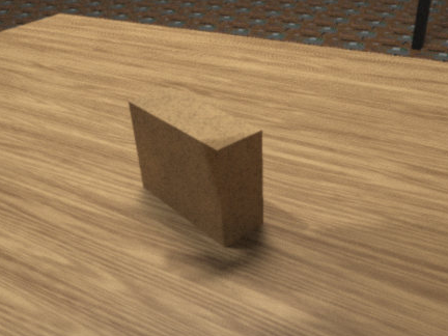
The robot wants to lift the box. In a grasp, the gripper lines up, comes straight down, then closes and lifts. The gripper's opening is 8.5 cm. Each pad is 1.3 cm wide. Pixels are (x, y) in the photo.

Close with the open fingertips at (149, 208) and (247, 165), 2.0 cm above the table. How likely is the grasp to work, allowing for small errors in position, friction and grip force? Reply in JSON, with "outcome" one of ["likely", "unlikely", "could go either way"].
{"outcome": "likely"}
